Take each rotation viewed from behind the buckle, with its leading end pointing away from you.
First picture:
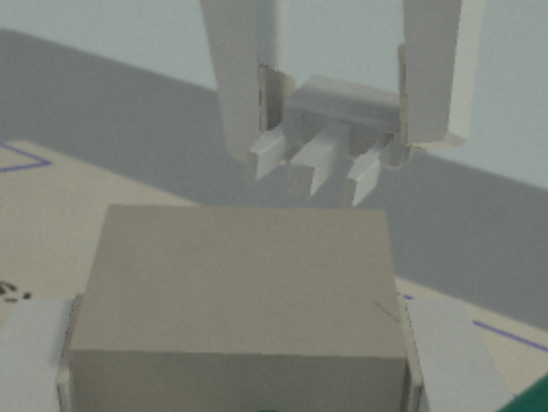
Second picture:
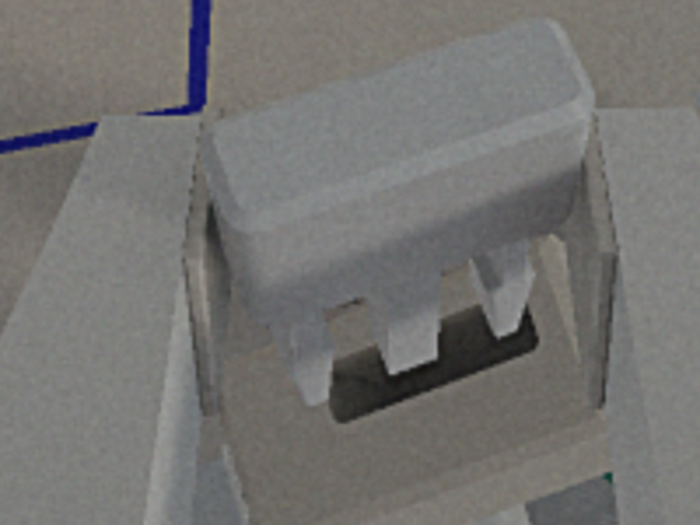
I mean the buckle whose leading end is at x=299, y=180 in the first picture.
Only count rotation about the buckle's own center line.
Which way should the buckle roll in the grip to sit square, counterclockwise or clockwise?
clockwise

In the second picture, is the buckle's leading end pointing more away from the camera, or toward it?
away

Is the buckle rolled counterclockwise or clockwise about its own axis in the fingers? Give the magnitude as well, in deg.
counterclockwise, 20°
